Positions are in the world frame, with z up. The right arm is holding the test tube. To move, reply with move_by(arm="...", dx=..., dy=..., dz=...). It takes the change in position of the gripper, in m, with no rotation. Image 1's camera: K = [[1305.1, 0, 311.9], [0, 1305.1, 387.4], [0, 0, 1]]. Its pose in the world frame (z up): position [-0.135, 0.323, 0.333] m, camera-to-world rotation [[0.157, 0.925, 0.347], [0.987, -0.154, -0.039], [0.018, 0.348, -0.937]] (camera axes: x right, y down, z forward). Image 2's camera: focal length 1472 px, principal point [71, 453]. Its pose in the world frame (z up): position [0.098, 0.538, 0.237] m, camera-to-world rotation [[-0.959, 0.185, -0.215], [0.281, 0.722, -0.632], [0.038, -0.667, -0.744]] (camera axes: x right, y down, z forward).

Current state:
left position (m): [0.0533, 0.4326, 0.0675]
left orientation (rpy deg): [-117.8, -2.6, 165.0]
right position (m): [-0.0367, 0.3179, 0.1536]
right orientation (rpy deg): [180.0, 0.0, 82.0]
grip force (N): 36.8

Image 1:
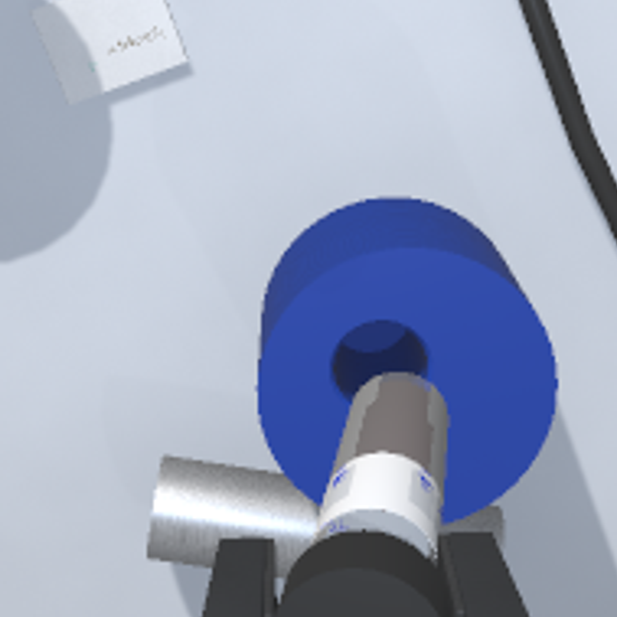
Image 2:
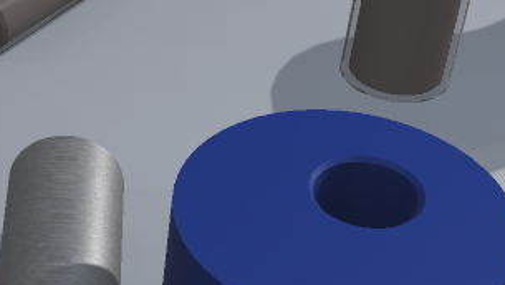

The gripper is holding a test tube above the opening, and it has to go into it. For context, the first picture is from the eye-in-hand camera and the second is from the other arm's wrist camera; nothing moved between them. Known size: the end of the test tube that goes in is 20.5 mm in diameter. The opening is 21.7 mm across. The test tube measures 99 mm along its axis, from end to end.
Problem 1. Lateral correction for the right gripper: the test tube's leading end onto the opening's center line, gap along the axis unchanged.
move_by(arm="right", dx=-0.0011, dy=-0.0017, dz=0.0000)
